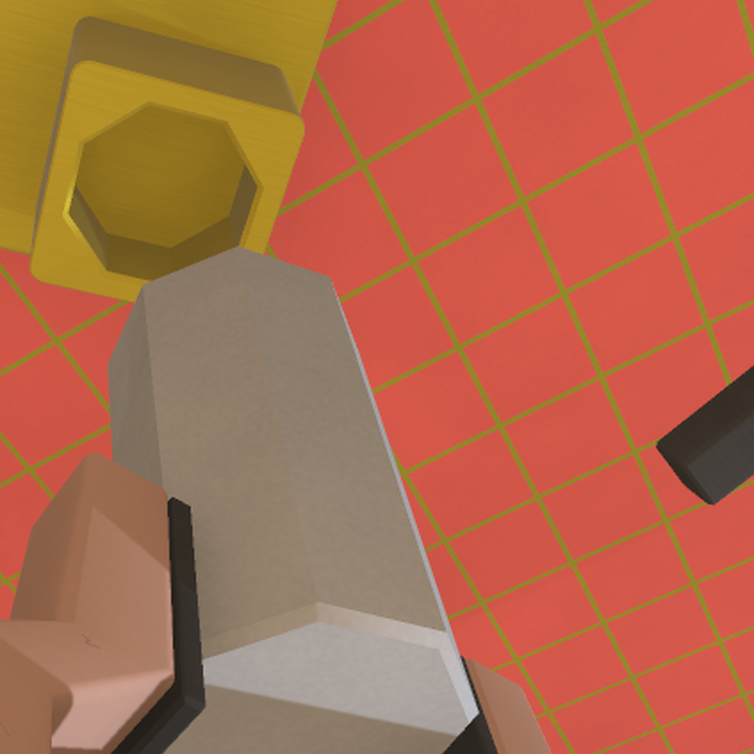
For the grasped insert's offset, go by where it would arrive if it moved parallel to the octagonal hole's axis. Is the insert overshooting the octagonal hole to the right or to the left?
right
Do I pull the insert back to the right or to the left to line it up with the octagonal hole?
left
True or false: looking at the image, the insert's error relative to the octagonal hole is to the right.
True
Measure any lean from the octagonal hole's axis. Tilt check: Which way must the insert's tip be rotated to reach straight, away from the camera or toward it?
The tip must be rotated 6° away from the camera.
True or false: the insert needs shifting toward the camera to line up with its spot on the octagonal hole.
False
